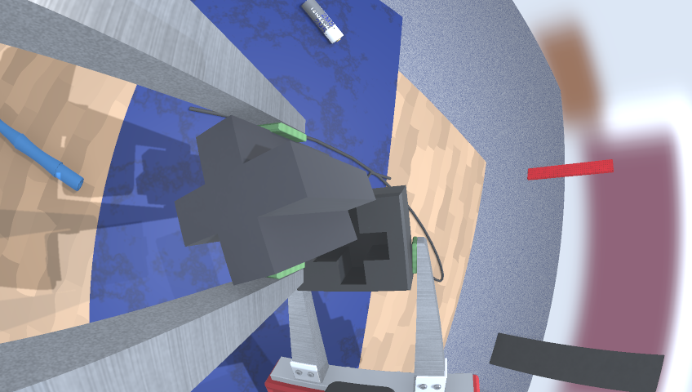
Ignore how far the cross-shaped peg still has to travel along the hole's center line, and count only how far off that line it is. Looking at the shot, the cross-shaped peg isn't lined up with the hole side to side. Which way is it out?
Left
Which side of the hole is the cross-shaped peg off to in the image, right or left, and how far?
Left, 3.6 mm
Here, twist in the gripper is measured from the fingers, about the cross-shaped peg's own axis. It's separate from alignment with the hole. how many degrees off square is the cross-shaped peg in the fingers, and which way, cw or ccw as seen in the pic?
20.2° ccw
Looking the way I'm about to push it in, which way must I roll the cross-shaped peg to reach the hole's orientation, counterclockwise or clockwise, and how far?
Clockwise, 14.7°.
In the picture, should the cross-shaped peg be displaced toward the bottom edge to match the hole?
Yes
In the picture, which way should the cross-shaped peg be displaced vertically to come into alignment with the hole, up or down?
Down
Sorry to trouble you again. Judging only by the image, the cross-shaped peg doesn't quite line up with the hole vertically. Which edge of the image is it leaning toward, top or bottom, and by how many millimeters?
Top, 21.0 mm
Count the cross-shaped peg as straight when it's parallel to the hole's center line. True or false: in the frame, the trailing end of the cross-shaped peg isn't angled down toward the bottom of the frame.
True
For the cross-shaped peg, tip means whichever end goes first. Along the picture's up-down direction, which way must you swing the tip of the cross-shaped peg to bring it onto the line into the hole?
Upward
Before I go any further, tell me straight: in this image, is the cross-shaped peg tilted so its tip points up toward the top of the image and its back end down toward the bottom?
No
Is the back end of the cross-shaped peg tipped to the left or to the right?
left
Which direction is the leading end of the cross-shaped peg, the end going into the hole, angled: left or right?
right
